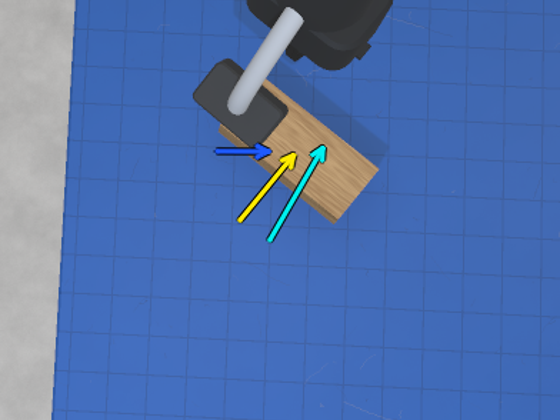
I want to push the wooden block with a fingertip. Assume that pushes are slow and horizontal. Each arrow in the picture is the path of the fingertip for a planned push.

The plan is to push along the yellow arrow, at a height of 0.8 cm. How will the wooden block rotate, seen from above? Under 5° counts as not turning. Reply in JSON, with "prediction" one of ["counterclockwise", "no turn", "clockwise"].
{"prediction": "no turn"}
